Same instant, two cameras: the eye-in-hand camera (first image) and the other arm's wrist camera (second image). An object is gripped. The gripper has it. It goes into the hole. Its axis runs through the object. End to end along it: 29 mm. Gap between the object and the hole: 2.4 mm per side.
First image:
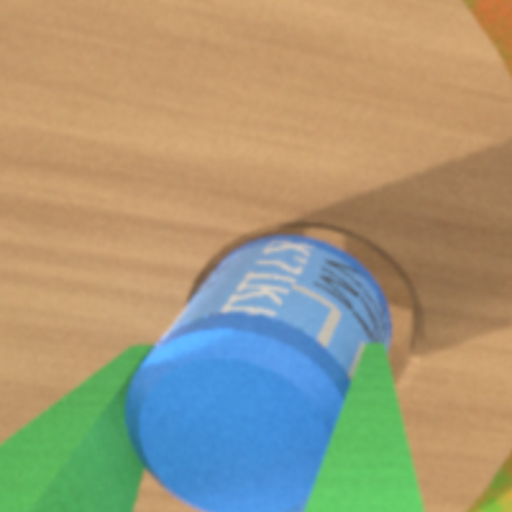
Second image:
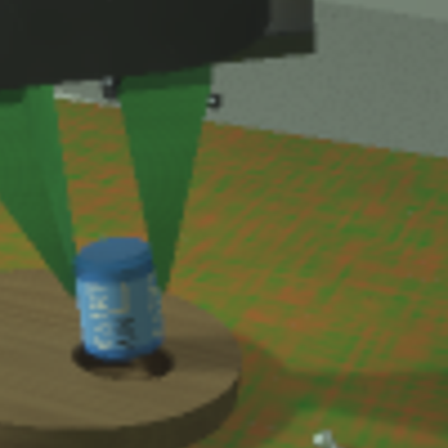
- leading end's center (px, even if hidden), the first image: [302, 315]
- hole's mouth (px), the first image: [306, 333]
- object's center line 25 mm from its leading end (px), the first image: [245, 420]
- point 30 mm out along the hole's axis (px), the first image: [296, 456]
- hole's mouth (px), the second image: [123, 357]
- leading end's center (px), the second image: [124, 346]
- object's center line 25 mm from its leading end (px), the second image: [115, 262]
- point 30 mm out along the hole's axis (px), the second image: [132, 255]
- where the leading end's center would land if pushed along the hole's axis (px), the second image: [124, 352]
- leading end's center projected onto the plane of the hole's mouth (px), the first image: [302, 309]
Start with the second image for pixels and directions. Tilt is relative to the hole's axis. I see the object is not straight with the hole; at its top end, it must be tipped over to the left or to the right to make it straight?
It must be tipped to the right.
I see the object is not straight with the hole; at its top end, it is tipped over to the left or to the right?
It is tipped to the left.
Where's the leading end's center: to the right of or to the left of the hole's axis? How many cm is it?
right, 0.02 cm
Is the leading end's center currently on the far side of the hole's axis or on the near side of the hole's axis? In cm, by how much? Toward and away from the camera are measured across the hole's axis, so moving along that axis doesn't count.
far side, 0.33 cm
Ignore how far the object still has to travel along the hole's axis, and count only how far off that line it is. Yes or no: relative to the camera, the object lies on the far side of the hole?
Yes
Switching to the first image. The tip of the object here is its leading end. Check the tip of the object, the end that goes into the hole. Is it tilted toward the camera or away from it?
Toward the camera
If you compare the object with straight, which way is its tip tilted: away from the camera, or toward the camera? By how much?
Toward the camera, 4 degrees
